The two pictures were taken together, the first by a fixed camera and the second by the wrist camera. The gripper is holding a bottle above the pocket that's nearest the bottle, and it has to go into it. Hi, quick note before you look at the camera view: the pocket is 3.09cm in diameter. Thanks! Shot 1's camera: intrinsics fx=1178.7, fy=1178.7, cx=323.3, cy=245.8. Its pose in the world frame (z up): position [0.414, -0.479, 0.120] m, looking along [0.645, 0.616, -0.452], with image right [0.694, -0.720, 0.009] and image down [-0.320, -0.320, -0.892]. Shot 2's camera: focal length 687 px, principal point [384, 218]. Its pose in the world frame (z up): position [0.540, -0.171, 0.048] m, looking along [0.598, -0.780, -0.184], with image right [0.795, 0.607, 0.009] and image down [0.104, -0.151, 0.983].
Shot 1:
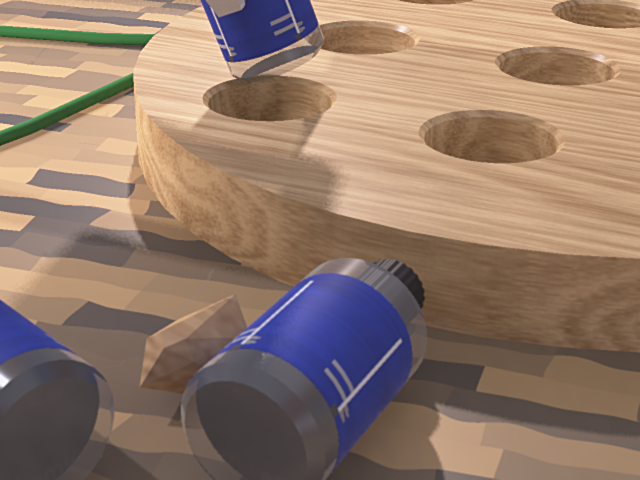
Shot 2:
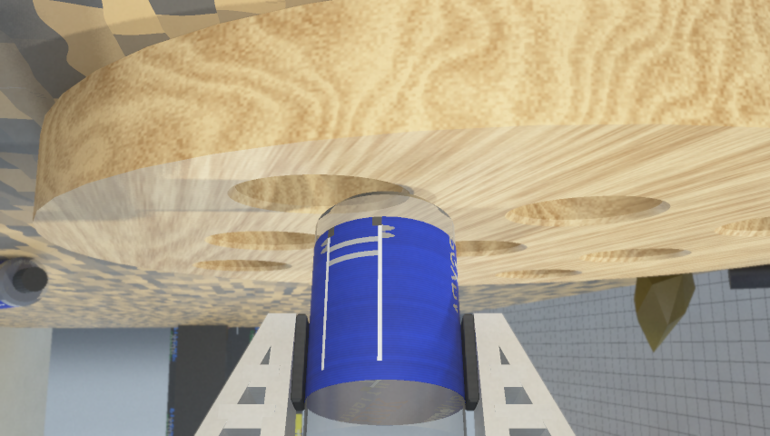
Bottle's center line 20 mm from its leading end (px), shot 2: [385, 324]
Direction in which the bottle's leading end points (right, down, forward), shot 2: [0.00, -0.86, 0.52]
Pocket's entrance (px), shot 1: [270, 97]

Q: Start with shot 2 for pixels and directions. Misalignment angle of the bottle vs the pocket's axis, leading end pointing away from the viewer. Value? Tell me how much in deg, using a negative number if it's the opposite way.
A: 21

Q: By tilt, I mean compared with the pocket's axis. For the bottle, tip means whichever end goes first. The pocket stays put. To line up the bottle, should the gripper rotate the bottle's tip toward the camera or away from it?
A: Rotate the tip 21° toward the camera.
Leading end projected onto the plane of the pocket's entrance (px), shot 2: [384, 196]
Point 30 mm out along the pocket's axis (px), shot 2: [318, 361]
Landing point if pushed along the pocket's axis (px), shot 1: [280, 81]
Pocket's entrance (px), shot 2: [319, 196]
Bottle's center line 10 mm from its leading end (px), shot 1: [266, 27]
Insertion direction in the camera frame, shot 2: [-0.01, -0.98, 0.18]
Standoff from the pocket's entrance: 5 mm
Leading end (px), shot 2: [385, 222]

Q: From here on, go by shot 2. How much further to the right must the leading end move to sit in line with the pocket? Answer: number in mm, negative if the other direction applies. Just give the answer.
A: -12

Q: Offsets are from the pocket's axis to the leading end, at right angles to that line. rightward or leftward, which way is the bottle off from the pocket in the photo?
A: rightward
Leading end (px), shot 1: [280, 63]

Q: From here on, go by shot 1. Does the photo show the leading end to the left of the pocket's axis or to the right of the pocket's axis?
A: Right
